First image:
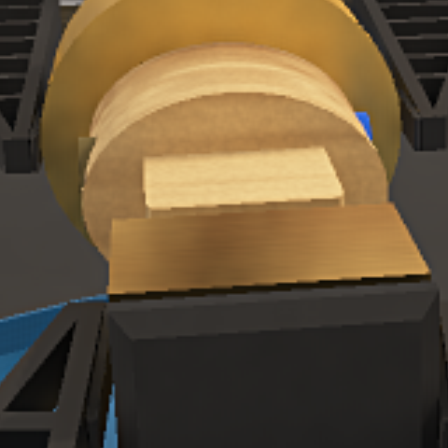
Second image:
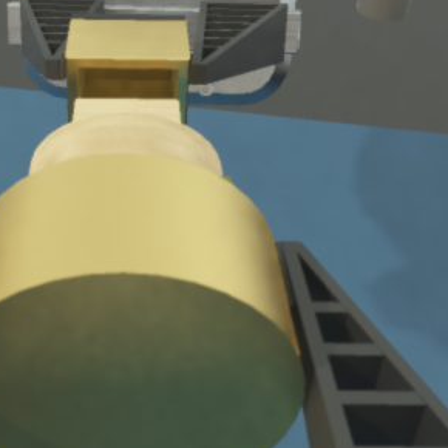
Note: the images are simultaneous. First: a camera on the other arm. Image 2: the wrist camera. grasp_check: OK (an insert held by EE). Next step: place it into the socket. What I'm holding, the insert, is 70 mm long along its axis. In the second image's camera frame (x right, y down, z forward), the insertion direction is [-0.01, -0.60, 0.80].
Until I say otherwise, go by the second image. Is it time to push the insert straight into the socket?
Yes. It's lined up and straight, so guide it straight in.
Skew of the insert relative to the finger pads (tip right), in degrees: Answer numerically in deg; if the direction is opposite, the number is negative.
-0.6
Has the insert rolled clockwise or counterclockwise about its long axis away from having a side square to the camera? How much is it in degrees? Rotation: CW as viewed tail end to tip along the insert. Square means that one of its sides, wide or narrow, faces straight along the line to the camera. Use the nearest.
0.4° counterclockwise
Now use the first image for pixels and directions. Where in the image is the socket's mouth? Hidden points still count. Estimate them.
[256, 296]
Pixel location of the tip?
[248, 253]
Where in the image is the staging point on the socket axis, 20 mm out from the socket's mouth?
[242, 226]
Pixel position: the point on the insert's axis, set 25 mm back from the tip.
[232, 180]
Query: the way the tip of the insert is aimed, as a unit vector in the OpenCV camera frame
[0.10, 0.33, -0.94]
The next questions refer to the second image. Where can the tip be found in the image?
[127, 122]
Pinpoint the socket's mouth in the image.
[127, 94]
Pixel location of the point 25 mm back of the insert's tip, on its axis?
[125, 195]
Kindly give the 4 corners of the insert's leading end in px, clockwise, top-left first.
[78, 98], [175, 99], [173, 146], [80, 145]
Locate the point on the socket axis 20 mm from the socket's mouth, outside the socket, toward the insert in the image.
[126, 144]
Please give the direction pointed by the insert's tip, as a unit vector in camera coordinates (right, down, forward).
[-0.01, -0.60, 0.80]
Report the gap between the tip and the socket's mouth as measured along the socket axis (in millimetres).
11.8
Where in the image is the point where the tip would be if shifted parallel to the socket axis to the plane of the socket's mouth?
[127, 94]
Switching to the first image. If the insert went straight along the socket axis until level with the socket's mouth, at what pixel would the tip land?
[257, 296]
